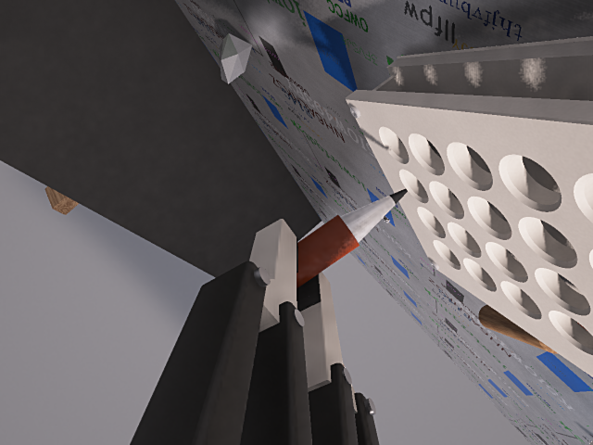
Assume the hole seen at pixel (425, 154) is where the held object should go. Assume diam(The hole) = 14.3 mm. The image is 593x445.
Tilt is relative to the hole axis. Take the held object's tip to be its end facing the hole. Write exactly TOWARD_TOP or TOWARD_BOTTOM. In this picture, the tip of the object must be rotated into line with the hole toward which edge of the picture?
TOWARD_TOP

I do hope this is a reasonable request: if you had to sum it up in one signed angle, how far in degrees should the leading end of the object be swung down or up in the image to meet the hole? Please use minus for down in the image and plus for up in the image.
+3°

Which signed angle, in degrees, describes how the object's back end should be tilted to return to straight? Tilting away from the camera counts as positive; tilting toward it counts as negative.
-5°

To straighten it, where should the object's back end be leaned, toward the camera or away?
It should be leaned toward the camera.

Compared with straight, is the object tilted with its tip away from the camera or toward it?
It's tilted with its tip toward the camera.

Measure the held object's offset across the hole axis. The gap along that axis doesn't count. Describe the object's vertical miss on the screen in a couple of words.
Too far down

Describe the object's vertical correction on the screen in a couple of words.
Move it up

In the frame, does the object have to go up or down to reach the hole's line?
It has to go up in the frame.

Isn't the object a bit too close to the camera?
No

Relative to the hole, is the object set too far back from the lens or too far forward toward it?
Too far back from the lens, 11.6 mm.
